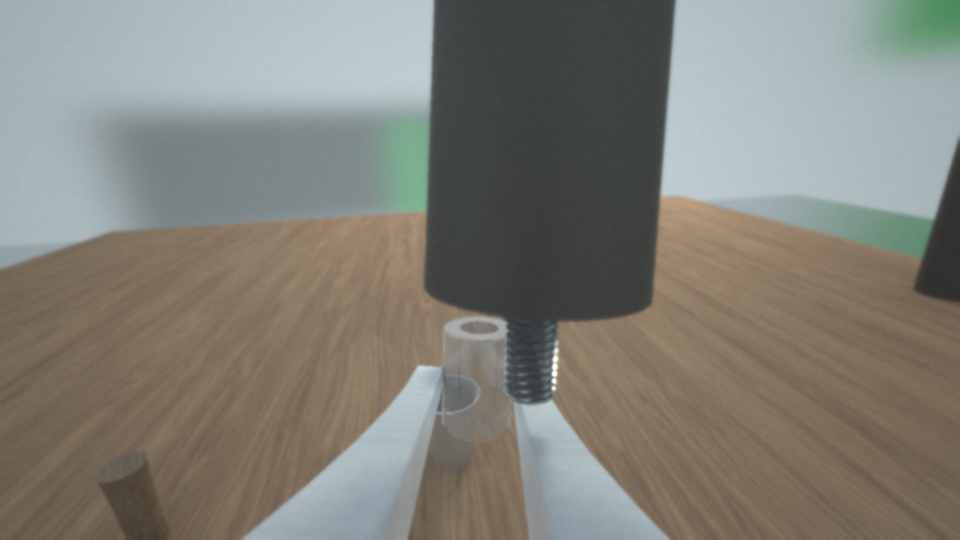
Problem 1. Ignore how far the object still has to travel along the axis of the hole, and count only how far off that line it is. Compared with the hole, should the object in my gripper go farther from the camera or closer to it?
It should go farther from the camera.

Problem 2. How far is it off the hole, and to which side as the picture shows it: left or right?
9.5 mm to the right
